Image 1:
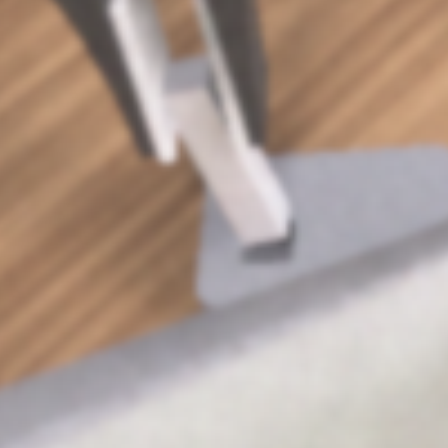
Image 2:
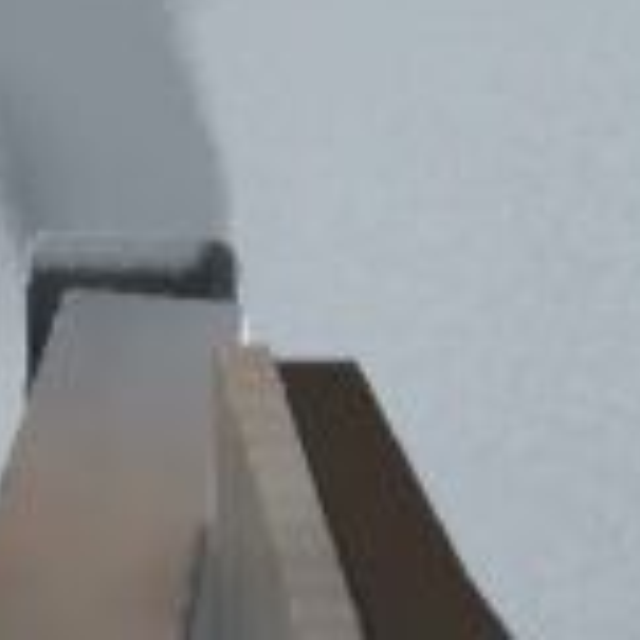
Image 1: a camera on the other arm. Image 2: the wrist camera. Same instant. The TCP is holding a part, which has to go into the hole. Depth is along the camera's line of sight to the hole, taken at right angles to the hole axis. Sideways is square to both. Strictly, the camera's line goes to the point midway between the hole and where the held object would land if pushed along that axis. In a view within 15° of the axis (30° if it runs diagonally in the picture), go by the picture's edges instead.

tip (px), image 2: (154, 392)
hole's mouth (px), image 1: (267, 241)

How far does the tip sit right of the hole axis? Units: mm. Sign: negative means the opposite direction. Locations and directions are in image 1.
0.5
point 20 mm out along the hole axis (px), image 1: (247, 172)

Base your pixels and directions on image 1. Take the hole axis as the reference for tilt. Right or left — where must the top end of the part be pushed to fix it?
It must be pushed to the right.

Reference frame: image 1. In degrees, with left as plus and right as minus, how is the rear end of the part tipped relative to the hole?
+9°

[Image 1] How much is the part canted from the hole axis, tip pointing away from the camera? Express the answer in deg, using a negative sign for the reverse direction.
-8

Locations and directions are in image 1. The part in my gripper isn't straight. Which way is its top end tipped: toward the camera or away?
Away from the camera.
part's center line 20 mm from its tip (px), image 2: (109, 573)
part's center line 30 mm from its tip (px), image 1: (201, 107)
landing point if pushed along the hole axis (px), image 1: (270, 241)
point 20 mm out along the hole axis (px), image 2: (181, 564)

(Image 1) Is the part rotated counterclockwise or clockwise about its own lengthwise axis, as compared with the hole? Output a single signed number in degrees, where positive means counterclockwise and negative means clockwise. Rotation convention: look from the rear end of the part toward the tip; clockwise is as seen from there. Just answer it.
1

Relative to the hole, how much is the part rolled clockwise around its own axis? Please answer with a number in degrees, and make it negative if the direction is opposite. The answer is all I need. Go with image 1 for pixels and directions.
-1
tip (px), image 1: (265, 224)

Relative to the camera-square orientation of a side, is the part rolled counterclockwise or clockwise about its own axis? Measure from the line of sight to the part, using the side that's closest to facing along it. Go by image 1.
clockwise
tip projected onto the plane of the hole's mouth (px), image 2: (141, 341)
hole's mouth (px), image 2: (129, 341)

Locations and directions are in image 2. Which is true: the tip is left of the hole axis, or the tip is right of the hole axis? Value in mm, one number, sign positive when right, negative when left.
0.5

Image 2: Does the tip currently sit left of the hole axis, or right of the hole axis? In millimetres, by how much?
right, 0.5 mm
